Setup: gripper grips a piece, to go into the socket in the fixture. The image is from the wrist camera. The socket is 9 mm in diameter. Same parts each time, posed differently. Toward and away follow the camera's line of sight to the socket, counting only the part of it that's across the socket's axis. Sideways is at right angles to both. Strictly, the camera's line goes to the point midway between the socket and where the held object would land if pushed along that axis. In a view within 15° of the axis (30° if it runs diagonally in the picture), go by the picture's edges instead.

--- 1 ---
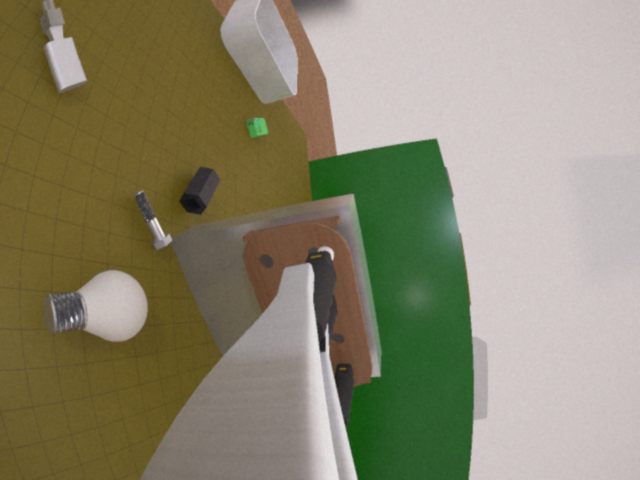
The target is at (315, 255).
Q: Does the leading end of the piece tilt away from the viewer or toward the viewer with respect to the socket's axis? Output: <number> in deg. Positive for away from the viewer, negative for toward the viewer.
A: 1.4
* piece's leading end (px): (325, 254)

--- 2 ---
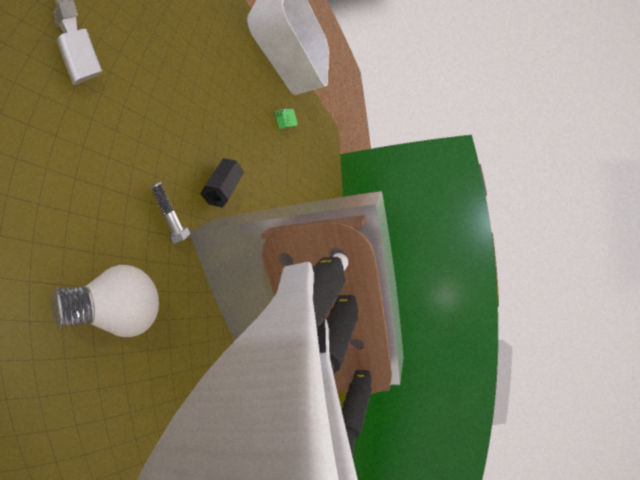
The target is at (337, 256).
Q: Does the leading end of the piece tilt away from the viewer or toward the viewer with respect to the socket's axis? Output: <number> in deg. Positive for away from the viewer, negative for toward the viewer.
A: 4.0
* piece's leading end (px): (340, 261)

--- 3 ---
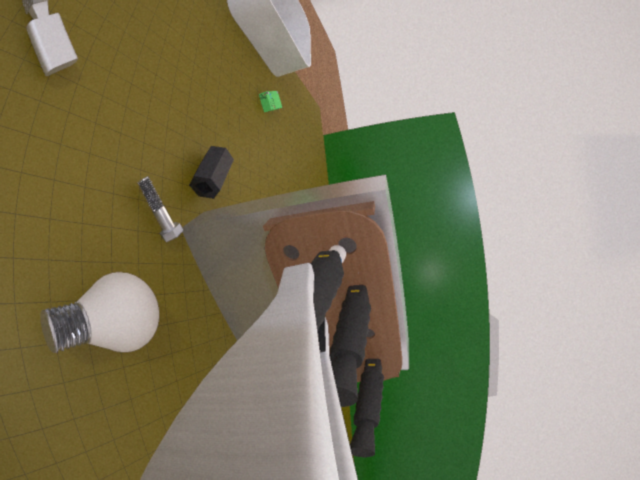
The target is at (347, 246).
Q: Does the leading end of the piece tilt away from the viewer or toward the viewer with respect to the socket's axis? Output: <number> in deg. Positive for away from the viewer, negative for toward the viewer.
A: 2.7
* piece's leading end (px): (337, 252)

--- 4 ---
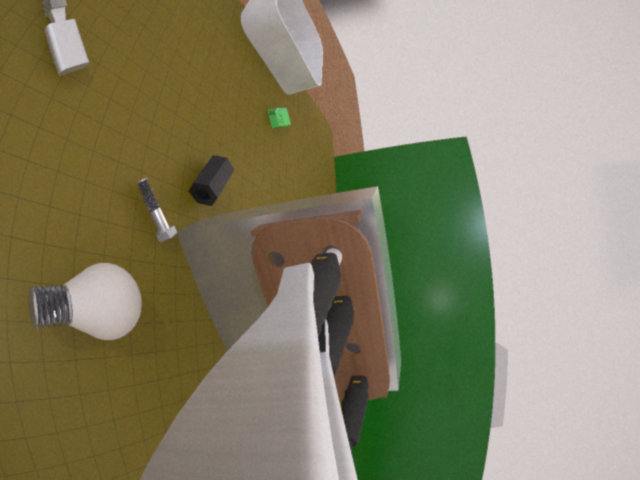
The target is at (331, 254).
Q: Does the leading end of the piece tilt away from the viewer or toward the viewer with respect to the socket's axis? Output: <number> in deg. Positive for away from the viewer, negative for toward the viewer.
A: 2.2
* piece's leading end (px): (333, 256)

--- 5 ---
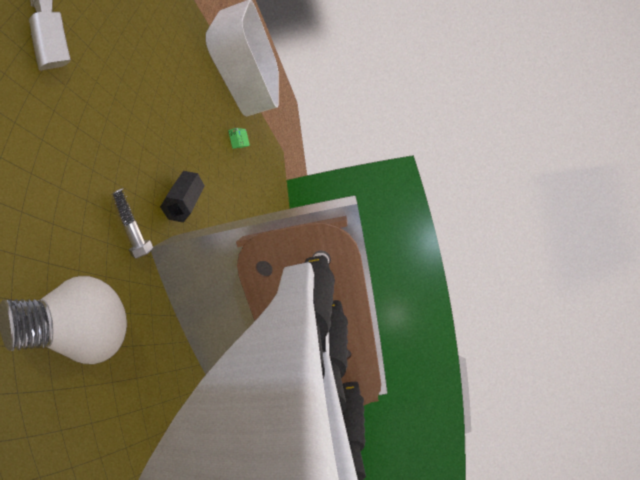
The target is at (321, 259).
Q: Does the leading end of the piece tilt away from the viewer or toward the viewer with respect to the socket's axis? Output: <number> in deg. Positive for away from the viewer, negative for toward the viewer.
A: 0.0
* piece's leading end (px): (320, 260)

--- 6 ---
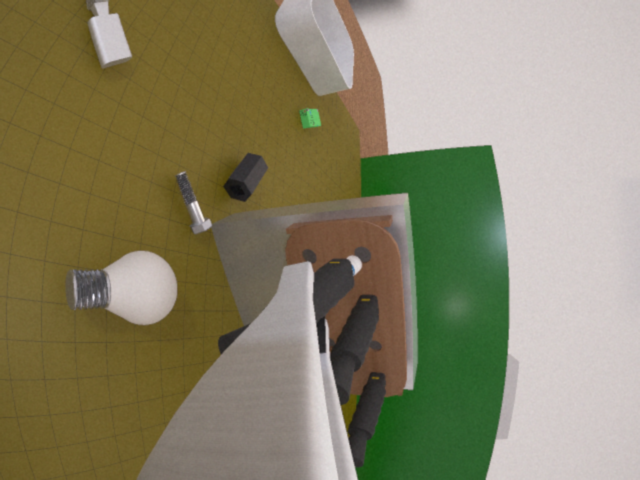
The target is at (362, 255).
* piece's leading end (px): (353, 263)

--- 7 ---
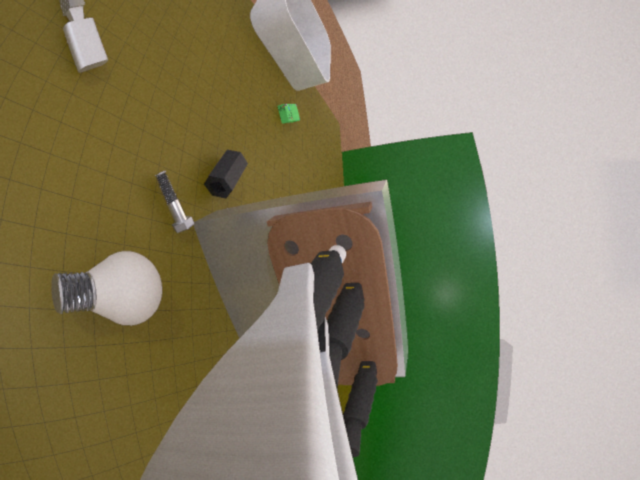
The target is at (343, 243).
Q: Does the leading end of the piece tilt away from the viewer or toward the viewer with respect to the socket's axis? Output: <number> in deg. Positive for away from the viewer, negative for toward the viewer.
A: 0.0
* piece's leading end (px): (337, 252)

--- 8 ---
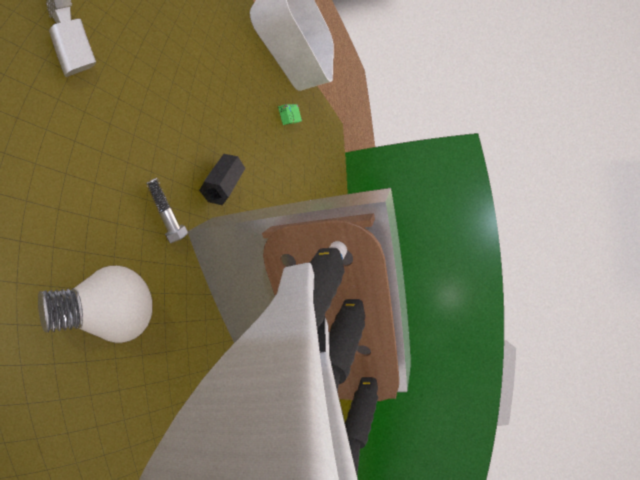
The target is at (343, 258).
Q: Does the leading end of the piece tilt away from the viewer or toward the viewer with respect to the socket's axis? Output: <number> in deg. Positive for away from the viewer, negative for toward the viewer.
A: -2.2
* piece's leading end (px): (338, 248)
